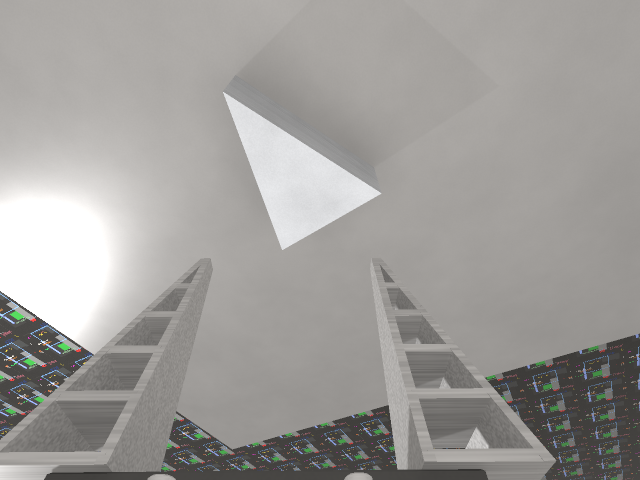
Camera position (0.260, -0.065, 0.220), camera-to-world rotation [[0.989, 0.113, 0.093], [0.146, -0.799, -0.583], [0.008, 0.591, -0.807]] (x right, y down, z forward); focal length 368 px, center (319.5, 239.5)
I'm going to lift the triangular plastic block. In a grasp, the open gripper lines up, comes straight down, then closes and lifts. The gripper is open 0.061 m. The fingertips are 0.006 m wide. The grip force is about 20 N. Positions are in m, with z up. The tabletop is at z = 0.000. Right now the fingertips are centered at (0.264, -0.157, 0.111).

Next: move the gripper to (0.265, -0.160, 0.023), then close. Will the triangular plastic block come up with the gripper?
No.

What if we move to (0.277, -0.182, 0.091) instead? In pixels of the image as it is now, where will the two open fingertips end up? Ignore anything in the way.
(251, 279) and (380, 279)

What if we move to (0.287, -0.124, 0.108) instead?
(280, 193) and (457, 193)

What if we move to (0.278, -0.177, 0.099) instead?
(251, 285) and (387, 284)

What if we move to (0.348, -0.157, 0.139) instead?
(442, 341) and (618, 340)
